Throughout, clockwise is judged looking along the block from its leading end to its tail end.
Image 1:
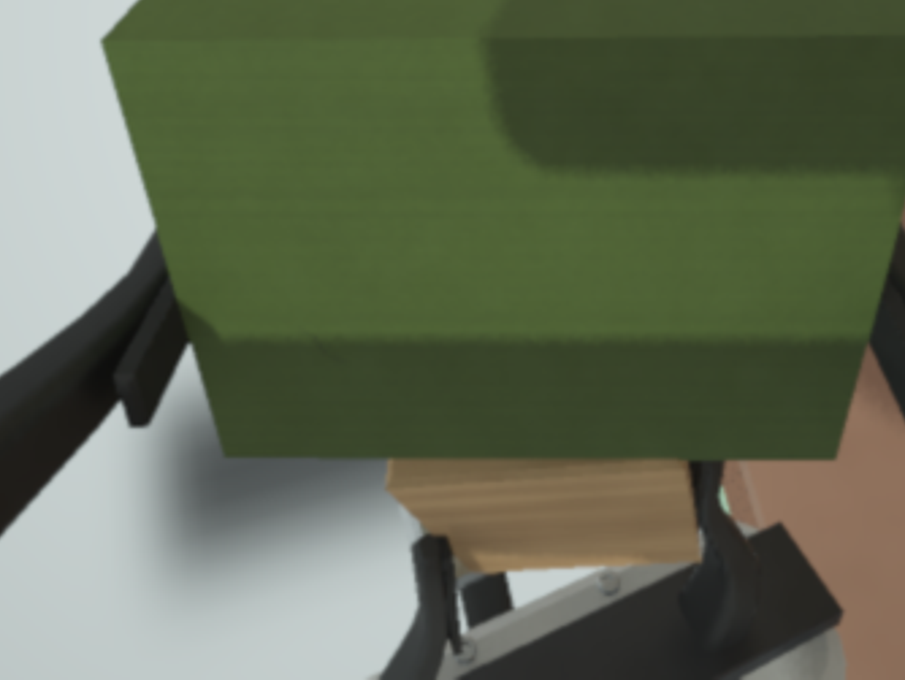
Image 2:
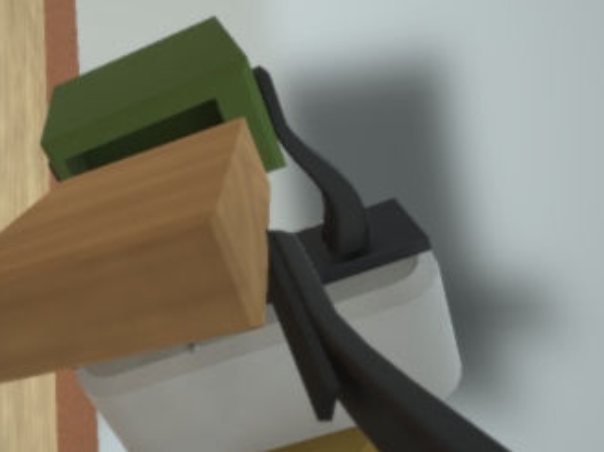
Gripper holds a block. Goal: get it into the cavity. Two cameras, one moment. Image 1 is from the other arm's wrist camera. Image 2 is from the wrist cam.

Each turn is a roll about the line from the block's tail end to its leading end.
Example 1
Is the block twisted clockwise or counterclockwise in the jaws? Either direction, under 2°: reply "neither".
Clockwise

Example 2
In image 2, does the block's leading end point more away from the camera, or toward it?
Away
